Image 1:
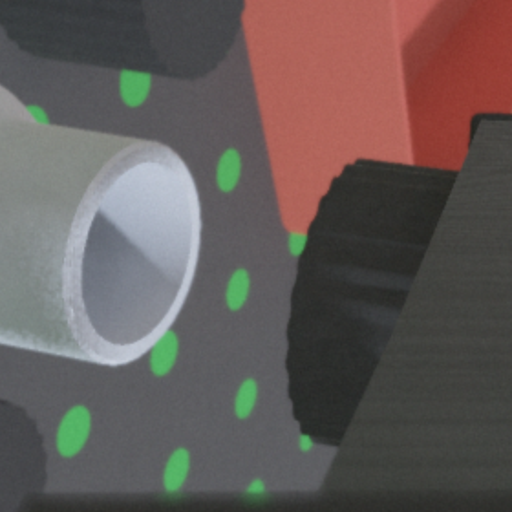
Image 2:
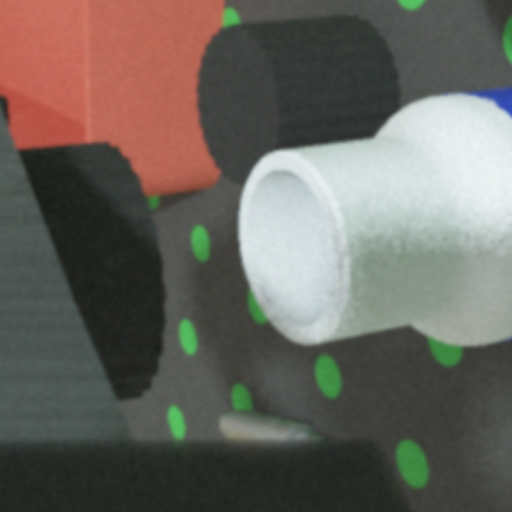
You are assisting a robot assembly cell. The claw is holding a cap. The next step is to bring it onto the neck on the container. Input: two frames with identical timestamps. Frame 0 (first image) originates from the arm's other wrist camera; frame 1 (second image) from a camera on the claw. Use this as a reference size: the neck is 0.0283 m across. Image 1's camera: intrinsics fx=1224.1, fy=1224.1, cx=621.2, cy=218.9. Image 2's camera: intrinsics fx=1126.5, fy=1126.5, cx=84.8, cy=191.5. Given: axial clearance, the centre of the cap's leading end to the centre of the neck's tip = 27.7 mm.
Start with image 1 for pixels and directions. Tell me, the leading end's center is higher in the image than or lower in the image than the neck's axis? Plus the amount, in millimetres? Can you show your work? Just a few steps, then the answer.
Leading end at [346, 300], neck at [140, 253]
Gap along the axis ≈ 27.7 mm
Pushed straight on, it lands at [141, 262]
Its miss has a component of 8.5 px down in the image
Scale that way ≈ 8.02 px/mm
Offset = 8.5 / 8.02 = 1.1 mm
So: 1.1 mm lower
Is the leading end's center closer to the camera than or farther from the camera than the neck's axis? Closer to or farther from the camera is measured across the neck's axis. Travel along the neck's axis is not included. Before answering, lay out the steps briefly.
Image 1: leading end at [346, 300], neck at [140, 253]
Image 2: leading end at [114, 269], neck at [288, 248]
Let g be the gap along the axis, d the offset away from image 1's camera, and s the offset downward in image 1
s ≈ 1.1 mm
In image 1 it looks 24.0 mm out along the axis: 0.85 g + 0.53 d = 24.0
In image 2 it looks -1.1 mm across the axis (down is positive): -0.92 d - 0.4 s = -1.1
Solving: g = 27.8 mm, d = 0.7 mm
So: Farther
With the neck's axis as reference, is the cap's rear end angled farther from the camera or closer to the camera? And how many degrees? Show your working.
Leading end at [346, 300]
10 mm back along its center line: [425, 311]
If it were straight, that would be at [423, 314]
The difference has a component of 1.5 px farther from the camera
At about 2.76 px/mm, that's 1.5 / 2.76 = 0.5 mm
Its rear end leans asin(0.5 / 10) = 3° that way, so its leading end points closer to the camera
So: 3° farther
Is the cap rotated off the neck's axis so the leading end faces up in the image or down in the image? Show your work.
Leading end at [346, 300]
10 mm back along its center line: [425, 311]
If it were straight, that would be at [423, 314]
The difference has a component of 2.8 px up in the image
At about 8.37 px/mm, that's 2.8 / 8.37 = 0.3 mm
Its rear end leans asin(0.3 / 10) = 2° that way, so its leading end points down in the image
So: Down
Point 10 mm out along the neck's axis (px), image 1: [212, 266]
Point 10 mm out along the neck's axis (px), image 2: [227, 258]
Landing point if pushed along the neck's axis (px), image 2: [289, 240]
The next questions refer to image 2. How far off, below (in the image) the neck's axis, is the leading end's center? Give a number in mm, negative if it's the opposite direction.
-1.1
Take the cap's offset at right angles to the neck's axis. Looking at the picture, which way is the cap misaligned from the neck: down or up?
Up
